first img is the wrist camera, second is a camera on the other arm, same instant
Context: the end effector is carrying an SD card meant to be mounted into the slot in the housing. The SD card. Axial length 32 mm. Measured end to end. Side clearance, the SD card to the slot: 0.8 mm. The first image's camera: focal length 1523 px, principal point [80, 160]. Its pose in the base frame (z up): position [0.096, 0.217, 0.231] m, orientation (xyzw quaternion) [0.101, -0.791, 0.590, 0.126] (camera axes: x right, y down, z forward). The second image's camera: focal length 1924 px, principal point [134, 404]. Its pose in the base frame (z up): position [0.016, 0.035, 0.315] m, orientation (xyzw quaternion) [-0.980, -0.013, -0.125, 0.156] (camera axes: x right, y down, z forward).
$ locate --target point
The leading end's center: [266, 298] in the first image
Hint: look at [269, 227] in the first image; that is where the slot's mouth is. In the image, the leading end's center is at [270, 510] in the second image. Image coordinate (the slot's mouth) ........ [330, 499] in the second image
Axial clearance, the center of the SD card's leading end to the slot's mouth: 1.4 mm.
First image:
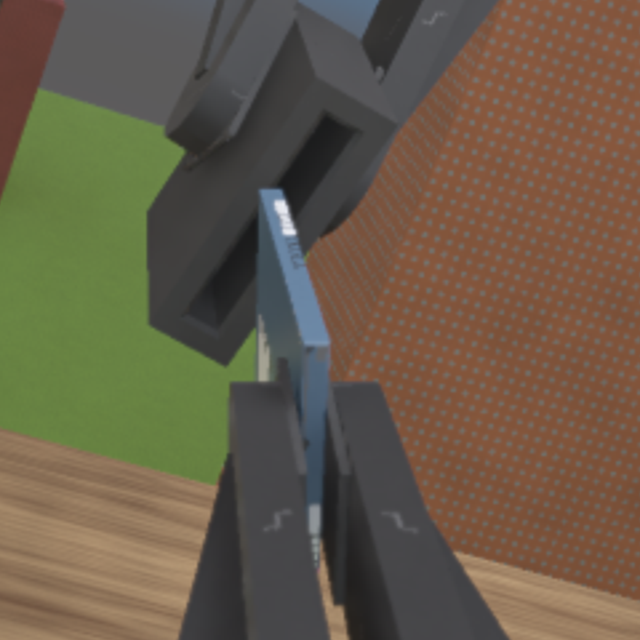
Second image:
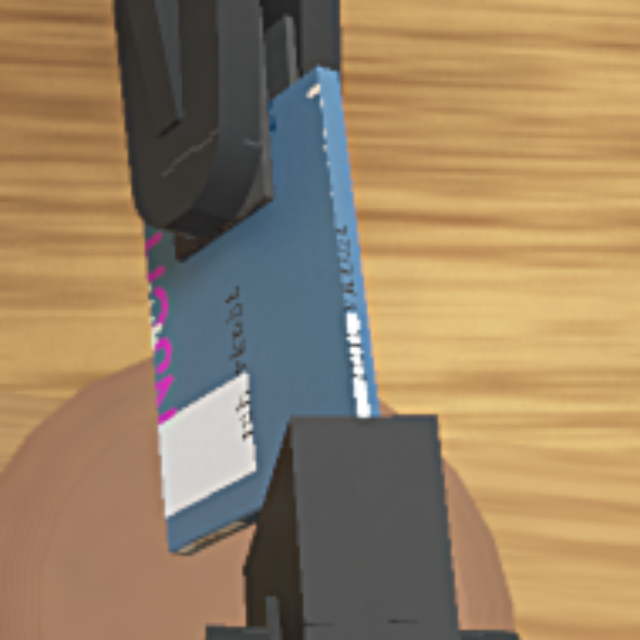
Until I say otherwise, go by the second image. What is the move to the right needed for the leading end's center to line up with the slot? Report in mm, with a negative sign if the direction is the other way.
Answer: +4
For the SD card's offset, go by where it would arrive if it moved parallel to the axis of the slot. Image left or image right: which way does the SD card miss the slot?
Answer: Image left
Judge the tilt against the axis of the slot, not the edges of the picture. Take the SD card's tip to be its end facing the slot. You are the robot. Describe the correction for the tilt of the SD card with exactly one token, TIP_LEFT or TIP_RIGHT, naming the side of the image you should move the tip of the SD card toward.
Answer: TIP_LEFT
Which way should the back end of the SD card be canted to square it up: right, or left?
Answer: It should be canted right.
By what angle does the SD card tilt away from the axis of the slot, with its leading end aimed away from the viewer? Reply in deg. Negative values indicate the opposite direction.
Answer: +1.1
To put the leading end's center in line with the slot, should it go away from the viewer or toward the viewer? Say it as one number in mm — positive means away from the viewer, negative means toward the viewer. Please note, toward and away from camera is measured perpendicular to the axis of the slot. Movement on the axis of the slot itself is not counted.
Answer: -6
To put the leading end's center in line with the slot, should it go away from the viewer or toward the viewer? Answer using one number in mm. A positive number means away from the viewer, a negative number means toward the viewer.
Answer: -6
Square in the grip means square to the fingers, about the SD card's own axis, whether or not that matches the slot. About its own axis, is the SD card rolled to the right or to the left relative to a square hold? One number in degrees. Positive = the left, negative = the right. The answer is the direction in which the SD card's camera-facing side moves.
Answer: 0.0
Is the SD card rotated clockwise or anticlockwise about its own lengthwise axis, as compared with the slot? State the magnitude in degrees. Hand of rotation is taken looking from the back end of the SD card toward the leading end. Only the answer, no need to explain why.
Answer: 31.3 deg anticlockwise
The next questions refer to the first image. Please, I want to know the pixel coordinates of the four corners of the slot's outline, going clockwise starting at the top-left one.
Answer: [325, 116], [356, 134], [217, 333], [187, 316]
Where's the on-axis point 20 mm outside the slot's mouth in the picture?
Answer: [287, 318]
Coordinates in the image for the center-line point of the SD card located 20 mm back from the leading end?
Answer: [292, 398]
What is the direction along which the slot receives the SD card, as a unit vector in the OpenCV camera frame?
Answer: [0.04, -0.36, 0.93]
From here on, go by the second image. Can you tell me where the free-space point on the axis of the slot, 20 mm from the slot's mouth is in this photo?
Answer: [311, 251]
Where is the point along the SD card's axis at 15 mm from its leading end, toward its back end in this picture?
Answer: [252, 328]
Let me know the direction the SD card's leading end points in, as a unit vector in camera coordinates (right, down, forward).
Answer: [0.07, 0.93, -0.37]
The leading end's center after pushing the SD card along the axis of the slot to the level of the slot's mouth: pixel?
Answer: [271, 528]
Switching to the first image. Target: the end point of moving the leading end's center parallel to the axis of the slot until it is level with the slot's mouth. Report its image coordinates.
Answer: [265, 292]
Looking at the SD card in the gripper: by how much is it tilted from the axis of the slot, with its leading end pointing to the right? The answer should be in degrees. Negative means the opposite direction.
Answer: -2.0
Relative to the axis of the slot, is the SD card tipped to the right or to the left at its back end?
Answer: Right
